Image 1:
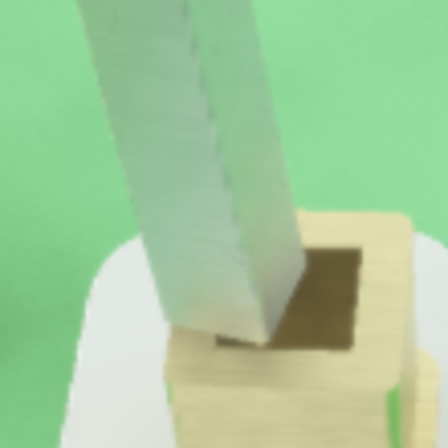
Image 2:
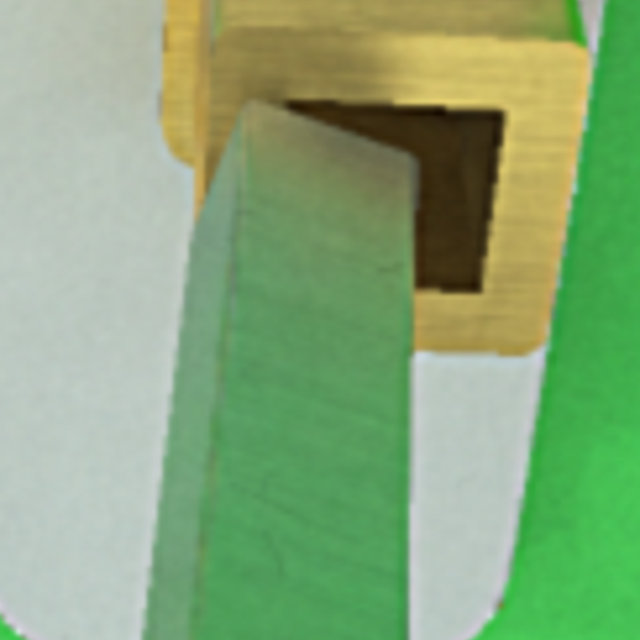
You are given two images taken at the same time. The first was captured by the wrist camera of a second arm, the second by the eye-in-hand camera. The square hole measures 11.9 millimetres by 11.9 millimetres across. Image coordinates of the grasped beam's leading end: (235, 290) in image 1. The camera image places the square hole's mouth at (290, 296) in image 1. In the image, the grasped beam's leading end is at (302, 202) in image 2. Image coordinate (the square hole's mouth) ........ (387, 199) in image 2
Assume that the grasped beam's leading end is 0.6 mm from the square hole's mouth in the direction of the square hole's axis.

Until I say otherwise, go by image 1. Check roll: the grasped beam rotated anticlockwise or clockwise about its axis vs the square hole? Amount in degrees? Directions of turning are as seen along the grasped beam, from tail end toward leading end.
16° clockwise

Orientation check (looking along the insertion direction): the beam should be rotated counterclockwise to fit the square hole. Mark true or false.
True

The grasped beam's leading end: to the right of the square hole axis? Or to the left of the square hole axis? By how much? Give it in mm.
5 mm left

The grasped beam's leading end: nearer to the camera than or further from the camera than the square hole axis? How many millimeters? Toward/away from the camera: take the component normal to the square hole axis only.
1 mm further

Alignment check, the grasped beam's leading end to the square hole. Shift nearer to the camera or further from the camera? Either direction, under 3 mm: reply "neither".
neither

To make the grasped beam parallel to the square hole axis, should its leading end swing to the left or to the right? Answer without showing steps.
left
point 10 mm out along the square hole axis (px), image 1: (282, 219)
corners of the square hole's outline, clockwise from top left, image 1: (230, 243), (363, 247), (352, 352), (214, 347)
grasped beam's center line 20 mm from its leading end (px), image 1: (196, 130)
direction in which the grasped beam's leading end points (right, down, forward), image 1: [0.07, 0.66, 0.74]
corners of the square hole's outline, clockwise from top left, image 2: (287, 98), (507, 109), (481, 294), (272, 285)
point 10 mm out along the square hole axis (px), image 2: (398, 304)
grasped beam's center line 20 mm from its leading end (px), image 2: (286, 424)
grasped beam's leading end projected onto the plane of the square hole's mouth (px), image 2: (301, 196)
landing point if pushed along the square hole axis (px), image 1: (236, 295)
